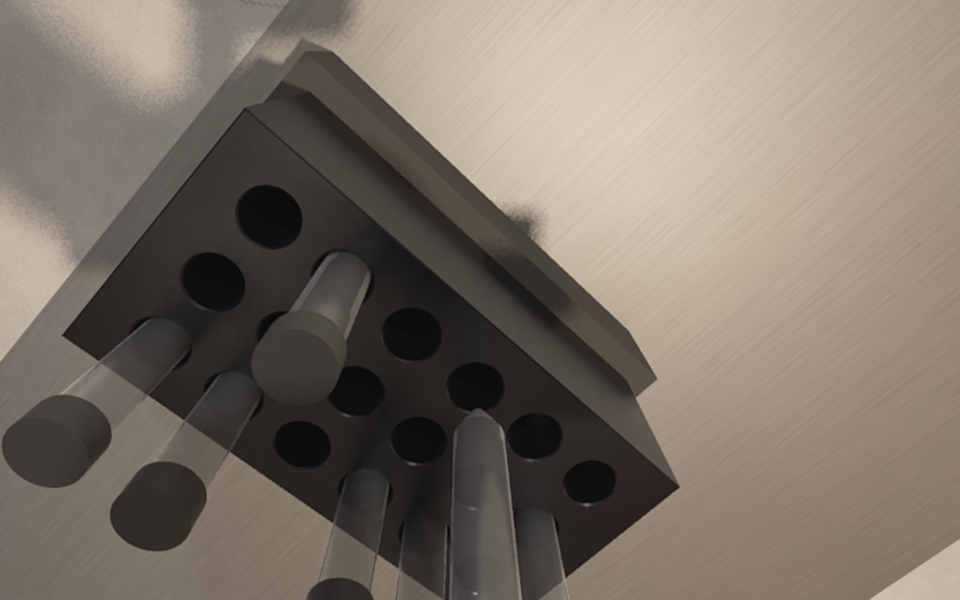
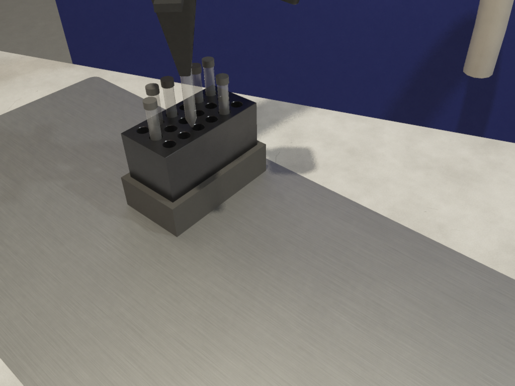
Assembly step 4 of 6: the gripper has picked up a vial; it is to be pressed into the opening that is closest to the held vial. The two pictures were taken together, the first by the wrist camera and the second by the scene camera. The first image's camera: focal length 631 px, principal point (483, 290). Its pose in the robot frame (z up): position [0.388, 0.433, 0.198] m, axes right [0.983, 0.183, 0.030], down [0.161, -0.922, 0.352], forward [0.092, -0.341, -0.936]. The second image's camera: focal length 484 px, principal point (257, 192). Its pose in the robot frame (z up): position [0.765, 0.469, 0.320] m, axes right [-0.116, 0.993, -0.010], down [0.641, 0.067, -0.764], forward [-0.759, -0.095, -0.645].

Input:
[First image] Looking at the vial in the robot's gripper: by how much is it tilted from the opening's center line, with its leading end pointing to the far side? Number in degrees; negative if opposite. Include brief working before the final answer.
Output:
If it were straight, the vial would be seen about 32° from end-on
It's seen about 32° from end-on
Its tail end leans 32 - 32 = 0°
=> 0
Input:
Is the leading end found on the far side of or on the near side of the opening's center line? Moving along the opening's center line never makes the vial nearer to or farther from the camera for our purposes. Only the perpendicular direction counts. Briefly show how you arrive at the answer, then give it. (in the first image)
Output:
The first image: leading end at (478, 413), opening at (475, 388)
The second image: leading end at (192, 126), opening at (198, 127)
Let g be the gap along the axis, d the offset away from the first image's camera, and s the offset to the right in the first image
s ≈ 0.4 mm
In the first image it looks 5.2 mm out along the axis: 0.49 g + 0.87 d = 5.2
In the second image it looks 0.8 mm out along the axis: 0.85 g + 0.03 d - 0.53 s = 0.8
Solving: g = 1.0 mm, d = 5.4 mm
=> Far side
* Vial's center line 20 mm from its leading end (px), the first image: (480, 474)
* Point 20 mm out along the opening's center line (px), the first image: (477, 445)
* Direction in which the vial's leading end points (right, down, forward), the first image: [-0.03, -0.35, 0.94]
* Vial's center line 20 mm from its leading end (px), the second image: (189, 107)
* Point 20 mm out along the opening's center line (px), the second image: (196, 107)
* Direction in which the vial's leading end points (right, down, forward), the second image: [0.01, 0.76, 0.64]
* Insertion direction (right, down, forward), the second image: [0.01, 0.76, 0.64]
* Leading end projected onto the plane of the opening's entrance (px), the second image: (192, 127)
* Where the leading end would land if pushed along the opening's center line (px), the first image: (477, 411)
